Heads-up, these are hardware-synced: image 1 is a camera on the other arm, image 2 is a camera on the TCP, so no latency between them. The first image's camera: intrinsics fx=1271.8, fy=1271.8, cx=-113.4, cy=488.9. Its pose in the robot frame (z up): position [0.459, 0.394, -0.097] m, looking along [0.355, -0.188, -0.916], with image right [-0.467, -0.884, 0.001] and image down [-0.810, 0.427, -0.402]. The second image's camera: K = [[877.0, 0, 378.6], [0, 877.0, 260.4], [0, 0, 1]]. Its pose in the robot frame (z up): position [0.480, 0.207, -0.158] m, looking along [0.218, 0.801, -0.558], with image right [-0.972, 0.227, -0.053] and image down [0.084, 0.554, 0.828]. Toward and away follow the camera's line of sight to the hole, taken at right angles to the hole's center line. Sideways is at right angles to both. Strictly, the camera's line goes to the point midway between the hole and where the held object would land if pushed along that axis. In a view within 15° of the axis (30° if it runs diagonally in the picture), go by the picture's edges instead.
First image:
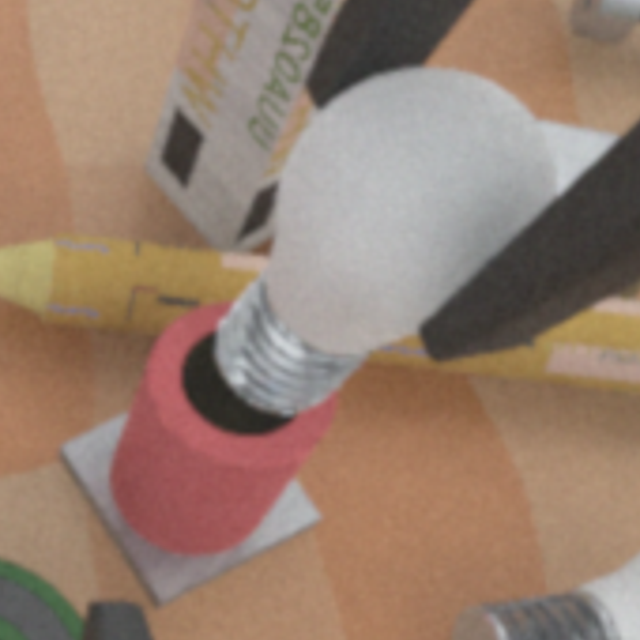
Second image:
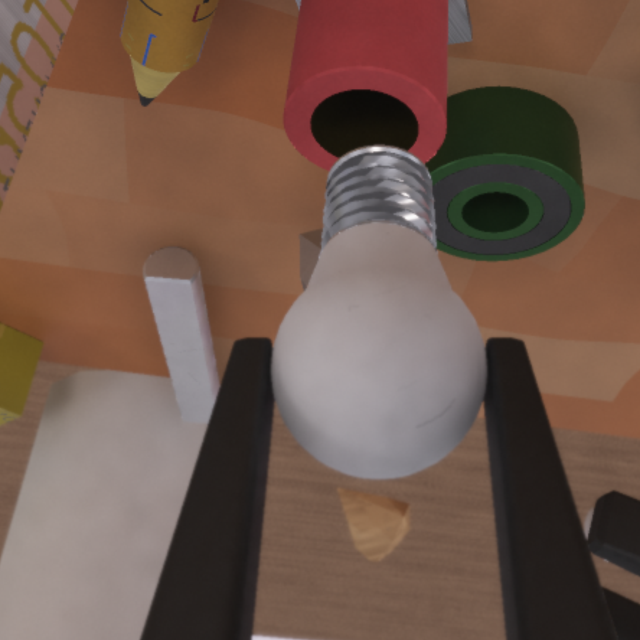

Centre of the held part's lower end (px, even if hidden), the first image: [273, 359]
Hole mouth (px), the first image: [243, 381]
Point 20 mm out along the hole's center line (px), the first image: [283, 305]
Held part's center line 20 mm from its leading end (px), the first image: [345, 278]
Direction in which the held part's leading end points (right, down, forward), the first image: [-0.15, 0.38, 0.91]
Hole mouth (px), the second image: [364, 128]
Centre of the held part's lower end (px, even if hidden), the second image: [379, 182]
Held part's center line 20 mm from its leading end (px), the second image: [379, 280]
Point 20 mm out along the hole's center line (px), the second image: [356, 227]
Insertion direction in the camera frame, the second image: [0.05, -0.83, 0.56]
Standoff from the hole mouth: 11.3 mm
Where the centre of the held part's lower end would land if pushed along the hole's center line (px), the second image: [382, 128]
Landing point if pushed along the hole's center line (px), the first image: [251, 399]

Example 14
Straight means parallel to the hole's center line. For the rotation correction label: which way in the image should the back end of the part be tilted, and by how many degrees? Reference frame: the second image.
Left, 3°

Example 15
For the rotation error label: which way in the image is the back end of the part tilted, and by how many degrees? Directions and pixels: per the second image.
Right, 3°

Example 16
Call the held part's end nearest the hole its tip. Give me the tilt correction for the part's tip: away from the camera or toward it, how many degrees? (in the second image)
Toward the camera, 8°

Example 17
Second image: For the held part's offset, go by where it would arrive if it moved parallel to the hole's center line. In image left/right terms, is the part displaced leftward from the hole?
No

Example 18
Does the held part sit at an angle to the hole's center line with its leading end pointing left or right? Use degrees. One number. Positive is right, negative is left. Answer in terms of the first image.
-8
